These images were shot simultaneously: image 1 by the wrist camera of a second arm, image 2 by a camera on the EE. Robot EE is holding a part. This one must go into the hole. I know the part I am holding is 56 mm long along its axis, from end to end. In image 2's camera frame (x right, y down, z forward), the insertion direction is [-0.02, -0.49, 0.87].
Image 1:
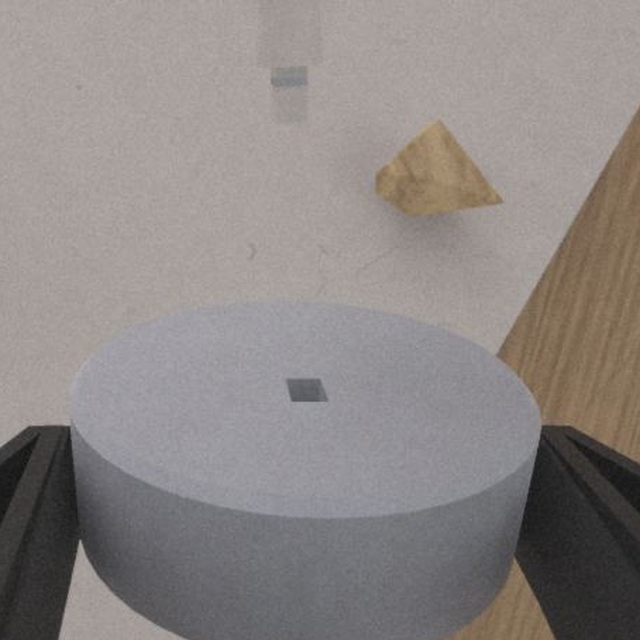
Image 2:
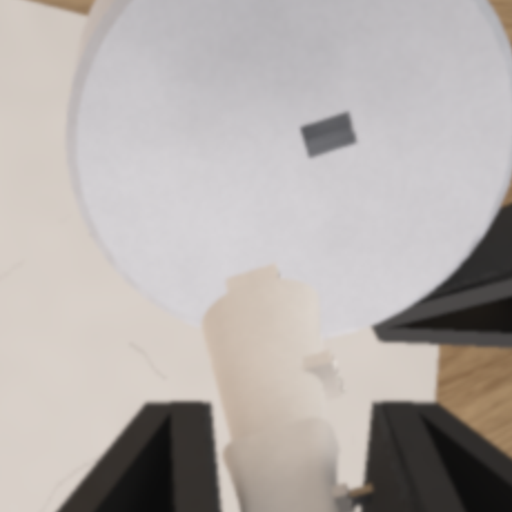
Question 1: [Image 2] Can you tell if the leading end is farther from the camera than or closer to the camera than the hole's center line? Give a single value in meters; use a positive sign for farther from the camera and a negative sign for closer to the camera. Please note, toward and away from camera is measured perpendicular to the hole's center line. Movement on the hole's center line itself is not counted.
0.0019
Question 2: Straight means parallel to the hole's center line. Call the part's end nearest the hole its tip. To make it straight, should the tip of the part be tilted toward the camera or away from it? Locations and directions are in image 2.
The tip should be tilted 3° away from the camera.
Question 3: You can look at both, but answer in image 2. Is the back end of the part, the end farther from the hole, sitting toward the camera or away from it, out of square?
Away from it
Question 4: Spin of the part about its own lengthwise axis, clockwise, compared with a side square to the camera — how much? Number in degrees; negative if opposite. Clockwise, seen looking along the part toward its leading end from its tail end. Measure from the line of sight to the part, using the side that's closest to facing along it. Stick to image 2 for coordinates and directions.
-10
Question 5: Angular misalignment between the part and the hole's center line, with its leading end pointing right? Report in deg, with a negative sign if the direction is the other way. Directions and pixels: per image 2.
1
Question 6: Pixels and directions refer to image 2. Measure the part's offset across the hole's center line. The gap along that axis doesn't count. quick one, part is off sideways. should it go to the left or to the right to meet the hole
to the right
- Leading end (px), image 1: (289, 120)
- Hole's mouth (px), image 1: (306, 389)
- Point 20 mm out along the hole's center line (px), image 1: (318, 194)
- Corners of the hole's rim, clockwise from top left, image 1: (285, 378), (320, 378), (328, 401), (291, 401)
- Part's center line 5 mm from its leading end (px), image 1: (288, 67)
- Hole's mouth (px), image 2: (328, 134)
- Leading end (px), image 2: (255, 283)
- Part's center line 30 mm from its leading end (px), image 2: (288, 501)
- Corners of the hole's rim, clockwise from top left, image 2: (299, 127), (348, 110), (357, 142), (309, 158)
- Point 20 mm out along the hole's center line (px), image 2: (358, 209)
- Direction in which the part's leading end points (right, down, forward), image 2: [-0.02, -0.55, 0.84]
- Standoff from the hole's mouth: 0.0252 m
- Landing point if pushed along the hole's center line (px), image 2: (236, 179)
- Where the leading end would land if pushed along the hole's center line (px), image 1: (279, 348)
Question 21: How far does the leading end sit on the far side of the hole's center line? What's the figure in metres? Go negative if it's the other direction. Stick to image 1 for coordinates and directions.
0.0105
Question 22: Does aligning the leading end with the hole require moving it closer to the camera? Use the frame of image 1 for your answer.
Yes
